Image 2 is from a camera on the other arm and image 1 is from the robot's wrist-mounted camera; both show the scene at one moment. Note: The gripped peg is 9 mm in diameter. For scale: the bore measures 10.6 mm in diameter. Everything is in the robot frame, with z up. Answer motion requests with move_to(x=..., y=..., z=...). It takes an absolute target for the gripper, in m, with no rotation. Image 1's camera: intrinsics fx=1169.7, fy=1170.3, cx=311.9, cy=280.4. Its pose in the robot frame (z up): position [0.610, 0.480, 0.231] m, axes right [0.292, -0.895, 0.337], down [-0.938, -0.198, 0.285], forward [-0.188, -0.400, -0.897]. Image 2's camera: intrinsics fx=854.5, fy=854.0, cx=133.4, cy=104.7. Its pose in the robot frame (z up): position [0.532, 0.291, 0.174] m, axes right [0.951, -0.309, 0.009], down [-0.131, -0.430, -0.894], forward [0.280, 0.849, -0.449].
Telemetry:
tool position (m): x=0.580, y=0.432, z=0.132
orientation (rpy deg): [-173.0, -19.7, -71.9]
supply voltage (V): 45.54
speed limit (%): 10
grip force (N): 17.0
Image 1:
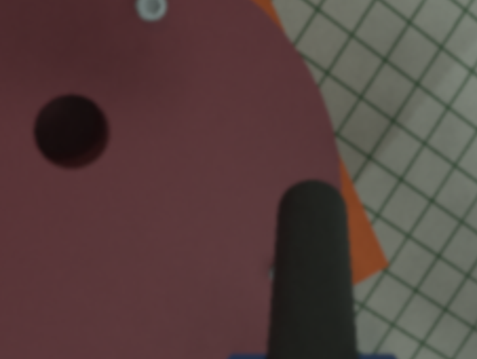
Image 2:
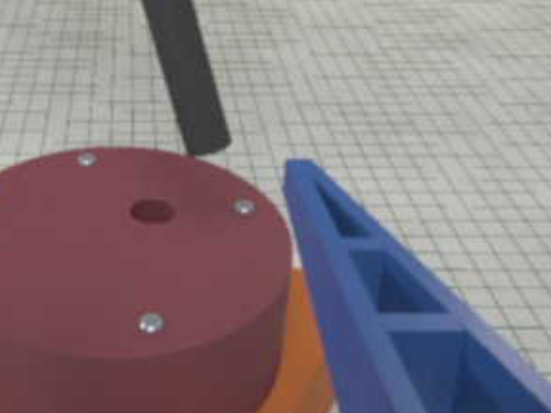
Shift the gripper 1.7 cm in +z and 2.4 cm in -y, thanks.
move_to(x=0.580, y=0.408, z=0.149)
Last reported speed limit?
10%
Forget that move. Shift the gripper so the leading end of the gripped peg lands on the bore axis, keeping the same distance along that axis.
move_to(x=0.579, y=0.458, z=0.132)
